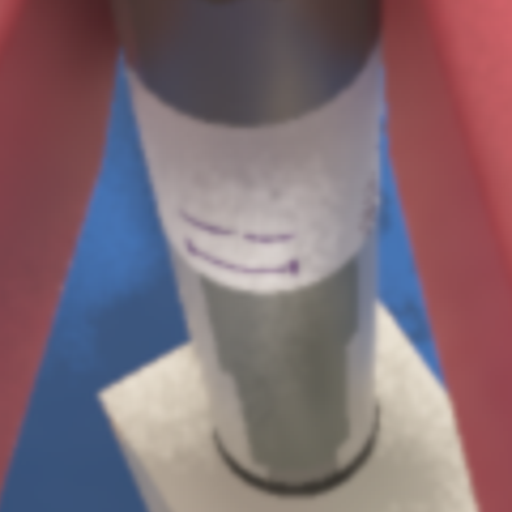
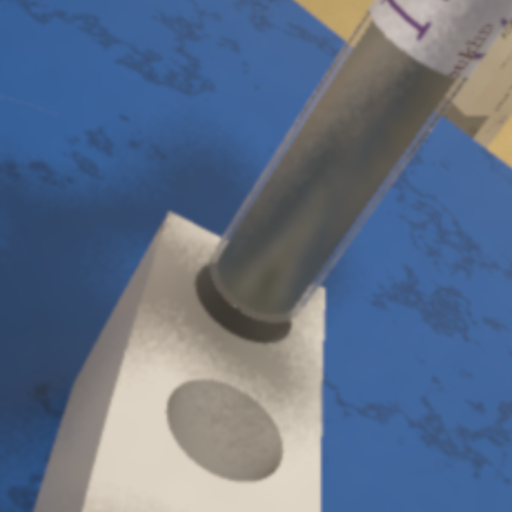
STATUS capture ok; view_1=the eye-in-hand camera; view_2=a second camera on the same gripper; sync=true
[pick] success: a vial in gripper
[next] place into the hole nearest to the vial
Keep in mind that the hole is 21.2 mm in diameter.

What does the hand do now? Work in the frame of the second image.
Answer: It's lined up and straight, so push it straight in.
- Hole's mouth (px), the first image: (295, 418)
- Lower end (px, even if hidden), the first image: (294, 408)
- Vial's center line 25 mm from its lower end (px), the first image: (285, 334)
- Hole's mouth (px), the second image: (244, 301)
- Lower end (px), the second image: (253, 286)
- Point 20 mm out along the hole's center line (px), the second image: (291, 232)
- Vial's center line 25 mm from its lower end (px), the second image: (315, 195)
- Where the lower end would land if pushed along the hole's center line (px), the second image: (243, 302)
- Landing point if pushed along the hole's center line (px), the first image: (295, 420)
